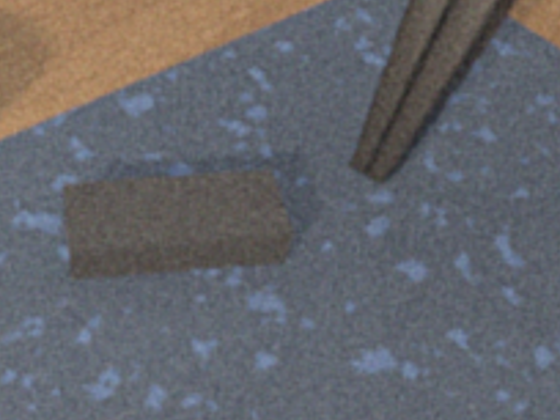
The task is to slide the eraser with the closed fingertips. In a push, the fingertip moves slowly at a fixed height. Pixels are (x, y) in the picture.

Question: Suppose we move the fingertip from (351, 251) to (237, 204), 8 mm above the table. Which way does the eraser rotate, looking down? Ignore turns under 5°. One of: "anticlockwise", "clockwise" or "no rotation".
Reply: anticlockwise
